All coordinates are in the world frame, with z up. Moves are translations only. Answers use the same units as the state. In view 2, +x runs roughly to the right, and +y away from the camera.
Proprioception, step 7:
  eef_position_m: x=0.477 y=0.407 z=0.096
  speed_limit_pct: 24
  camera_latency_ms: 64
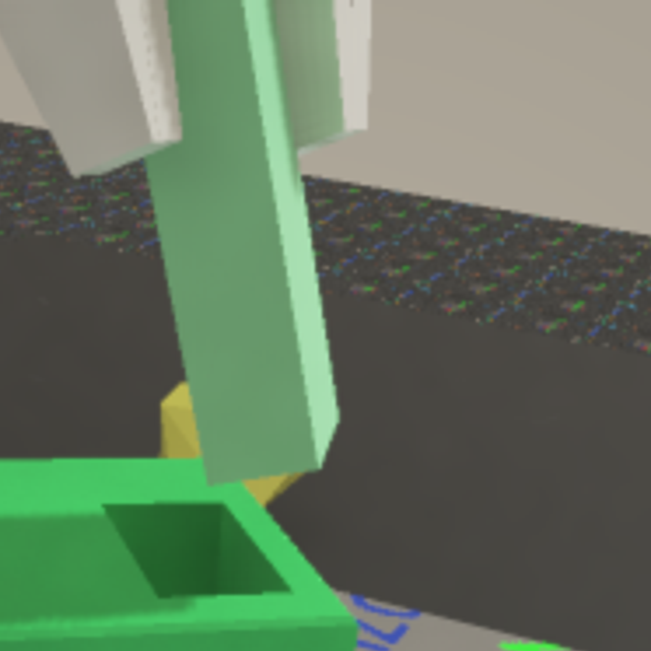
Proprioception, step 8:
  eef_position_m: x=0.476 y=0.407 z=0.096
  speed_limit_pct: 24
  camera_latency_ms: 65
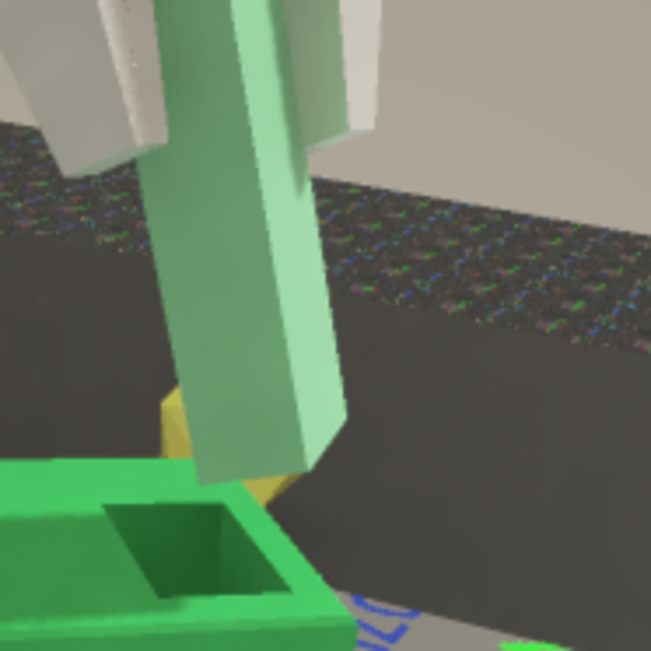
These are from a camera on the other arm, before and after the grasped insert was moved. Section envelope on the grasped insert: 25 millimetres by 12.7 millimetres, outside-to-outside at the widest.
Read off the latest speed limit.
24%
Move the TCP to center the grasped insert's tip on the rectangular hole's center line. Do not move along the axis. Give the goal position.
x=0.467 y=0.403 z=0.096
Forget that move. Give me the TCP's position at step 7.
x=0.477 y=0.407 z=0.096
